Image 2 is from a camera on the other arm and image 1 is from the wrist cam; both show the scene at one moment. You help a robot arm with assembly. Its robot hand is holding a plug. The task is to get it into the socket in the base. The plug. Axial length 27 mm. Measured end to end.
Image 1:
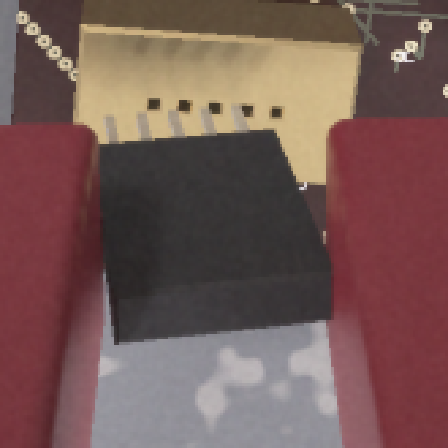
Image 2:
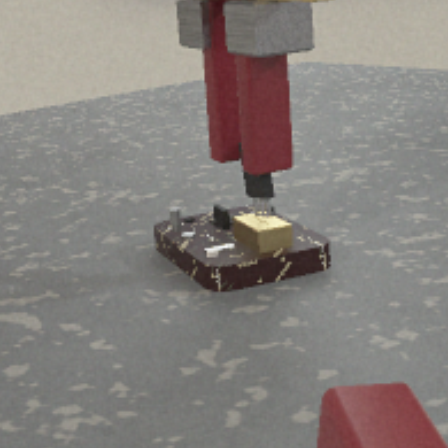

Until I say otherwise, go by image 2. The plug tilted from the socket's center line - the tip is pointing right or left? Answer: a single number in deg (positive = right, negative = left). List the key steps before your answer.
Tip at [263, 216]
10 mm back along its center line: [259, 188]
If it were straight, that would be at [261, 188]
The difference has a component of 2.3 px left
At about 2.87 px/mm, that's 2.3 / 2.87 = 0.8 mm
Its rear end leans asin(0.8 / 10) = 5° that way, so its tip points right
Answer: +5
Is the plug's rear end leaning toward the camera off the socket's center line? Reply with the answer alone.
no
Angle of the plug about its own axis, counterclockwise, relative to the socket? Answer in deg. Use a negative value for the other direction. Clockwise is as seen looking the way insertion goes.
+6
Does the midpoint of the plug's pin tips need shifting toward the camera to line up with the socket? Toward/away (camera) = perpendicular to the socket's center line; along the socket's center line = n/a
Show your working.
Image 2: tip at [263, 216], socket at [261, 220]
Image 1: tip at [172, 114], socket at [215, 109]
Let g be the gap along the axis, d the offset away from image 2's camera, and s the offset to the right in image 2
s ≈ 0.9 mm
In image 2 it looks 1.3 mm out along the axis: 0.96 g + 0.27 d = 1.3
In image 1 it looks -3.4 mm across the axis (right is positive): 0.84 d - 0.55 s = -3.4
Solving: g = 2.3 mm, d = -3.5 mm
Answer: no
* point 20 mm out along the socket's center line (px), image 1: [228, 250]
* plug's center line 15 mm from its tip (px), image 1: [199, 211]
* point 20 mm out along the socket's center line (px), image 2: [257, 165]
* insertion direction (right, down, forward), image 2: [0.11, 0.97, 0.20]
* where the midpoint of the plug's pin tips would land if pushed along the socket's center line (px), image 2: [264, 223]
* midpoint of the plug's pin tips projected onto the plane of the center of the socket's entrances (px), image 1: [172, 100]
